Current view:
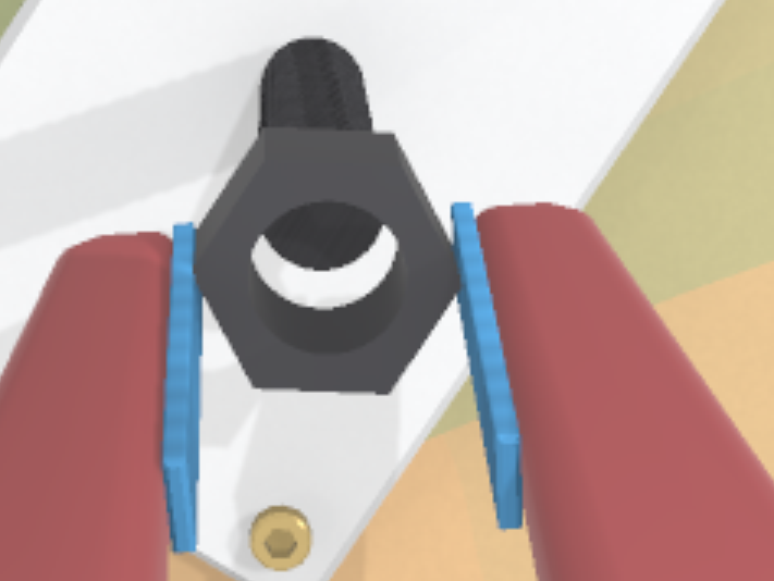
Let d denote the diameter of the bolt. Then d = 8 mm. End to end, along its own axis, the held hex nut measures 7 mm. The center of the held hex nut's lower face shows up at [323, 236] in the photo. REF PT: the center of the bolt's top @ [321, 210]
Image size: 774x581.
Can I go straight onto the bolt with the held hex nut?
Yes. It's lined up and straight, so push it straight on.
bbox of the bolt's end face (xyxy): [257, 148, 385, 271]
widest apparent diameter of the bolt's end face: 128 px
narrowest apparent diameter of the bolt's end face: 123 px
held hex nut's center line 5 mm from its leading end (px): [326, 266]
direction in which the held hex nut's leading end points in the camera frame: [0.00, -0.12, 0.99]
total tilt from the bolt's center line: 0 degrees
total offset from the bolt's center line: 0.1 mm
